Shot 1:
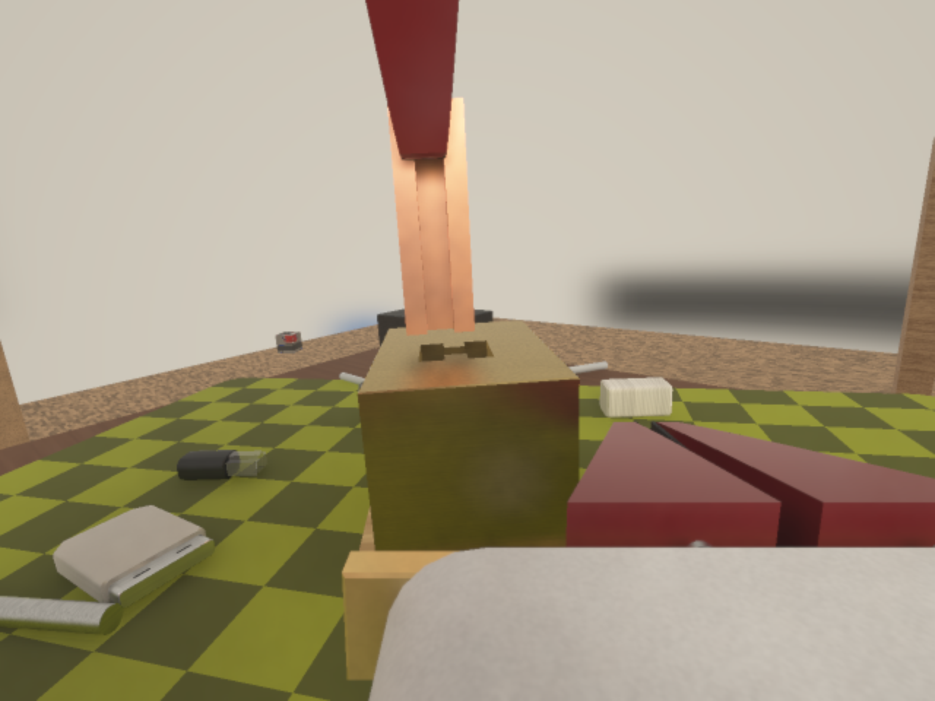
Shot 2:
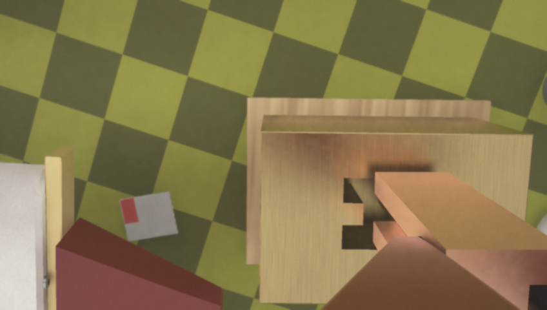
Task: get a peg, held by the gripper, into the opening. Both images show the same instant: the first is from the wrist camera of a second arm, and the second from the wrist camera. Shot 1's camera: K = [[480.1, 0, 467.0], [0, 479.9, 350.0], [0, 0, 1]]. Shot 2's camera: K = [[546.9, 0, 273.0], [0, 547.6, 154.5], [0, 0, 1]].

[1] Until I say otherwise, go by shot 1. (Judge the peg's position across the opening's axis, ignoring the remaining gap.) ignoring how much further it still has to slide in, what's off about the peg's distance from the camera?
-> it's too far
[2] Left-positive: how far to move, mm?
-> -5.2 mm
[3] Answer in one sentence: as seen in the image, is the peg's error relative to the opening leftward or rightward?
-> Its error is leftward.
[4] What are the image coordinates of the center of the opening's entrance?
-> [454, 350]
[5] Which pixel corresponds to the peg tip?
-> [440, 326]
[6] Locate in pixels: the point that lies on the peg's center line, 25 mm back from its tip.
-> [436, 264]
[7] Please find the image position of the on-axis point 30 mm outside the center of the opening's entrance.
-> [450, 273]
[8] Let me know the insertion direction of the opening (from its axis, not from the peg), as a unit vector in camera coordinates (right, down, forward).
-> [0.05, 0.97, 0.24]
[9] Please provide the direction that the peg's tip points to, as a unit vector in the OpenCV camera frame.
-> [0.05, 0.97, 0.24]
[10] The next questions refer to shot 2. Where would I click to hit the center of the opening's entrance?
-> [379, 214]
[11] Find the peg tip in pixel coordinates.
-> [410, 207]
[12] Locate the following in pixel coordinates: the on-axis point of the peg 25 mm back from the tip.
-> [429, 228]
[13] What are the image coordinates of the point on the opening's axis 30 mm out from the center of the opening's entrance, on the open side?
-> [397, 240]
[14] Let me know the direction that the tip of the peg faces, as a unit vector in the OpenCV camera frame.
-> [0.00, -0.17, 0.99]
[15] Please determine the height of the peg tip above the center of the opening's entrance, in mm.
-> 7.9 mm
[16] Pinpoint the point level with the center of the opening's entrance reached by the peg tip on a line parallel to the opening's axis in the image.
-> [404, 201]
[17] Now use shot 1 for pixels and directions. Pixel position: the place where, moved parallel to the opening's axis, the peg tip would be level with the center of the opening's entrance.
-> [441, 345]
